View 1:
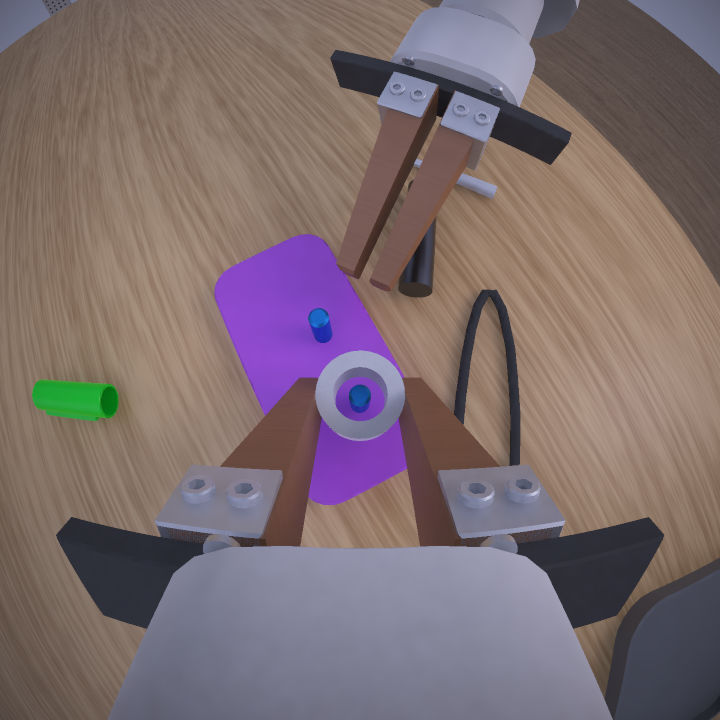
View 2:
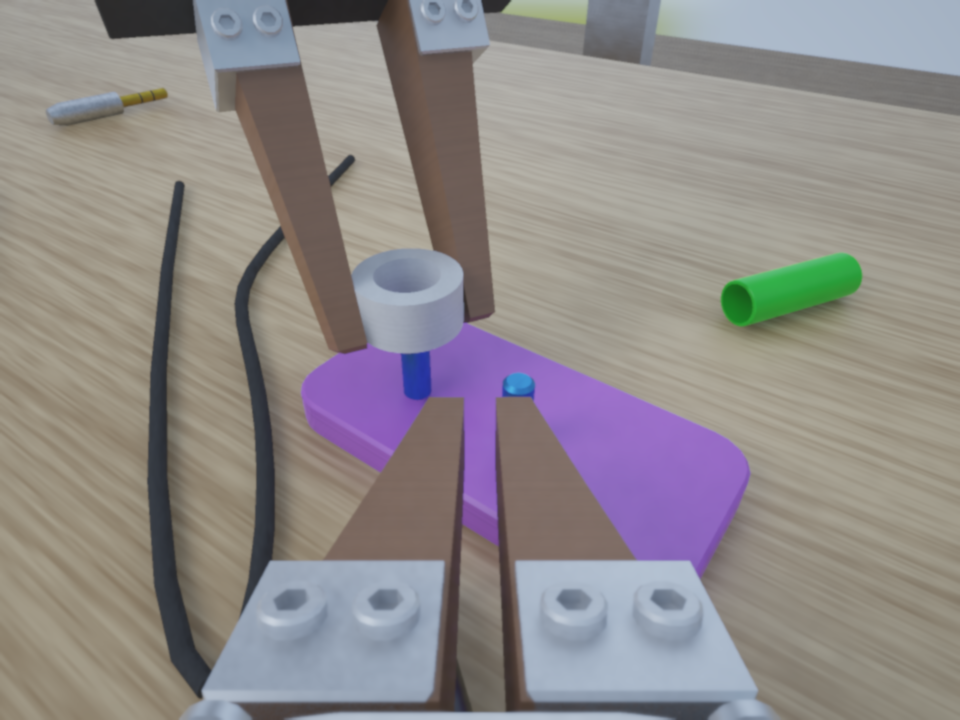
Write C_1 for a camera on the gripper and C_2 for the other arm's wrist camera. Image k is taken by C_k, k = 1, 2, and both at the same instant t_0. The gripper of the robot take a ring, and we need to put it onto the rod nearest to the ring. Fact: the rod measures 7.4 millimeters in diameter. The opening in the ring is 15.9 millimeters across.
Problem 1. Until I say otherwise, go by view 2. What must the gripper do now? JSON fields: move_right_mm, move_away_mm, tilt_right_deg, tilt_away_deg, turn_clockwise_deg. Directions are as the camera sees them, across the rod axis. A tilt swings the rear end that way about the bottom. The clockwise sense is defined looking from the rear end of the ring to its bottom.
{"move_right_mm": 0.7, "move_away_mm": -2.1, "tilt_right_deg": 0, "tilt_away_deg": 0, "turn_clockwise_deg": 0}
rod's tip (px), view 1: (359, 394)
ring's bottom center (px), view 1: (359, 400)
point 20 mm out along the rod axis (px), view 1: (360, 382)
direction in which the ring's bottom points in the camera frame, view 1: [-0.01, 0.27, 0.96]
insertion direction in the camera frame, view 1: [0.00, 0.27, 0.96]
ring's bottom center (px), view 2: (410, 322)
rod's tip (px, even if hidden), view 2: (414, 331)
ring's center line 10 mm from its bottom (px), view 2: (408, 287)
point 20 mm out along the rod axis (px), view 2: (409, 258)
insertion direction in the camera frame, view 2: [-0.01, 0.79, 0.61]
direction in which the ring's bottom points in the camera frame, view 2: [-0.01, 0.79, 0.62]
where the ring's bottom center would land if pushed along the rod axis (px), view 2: (410, 326)
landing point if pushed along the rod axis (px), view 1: (359, 401)
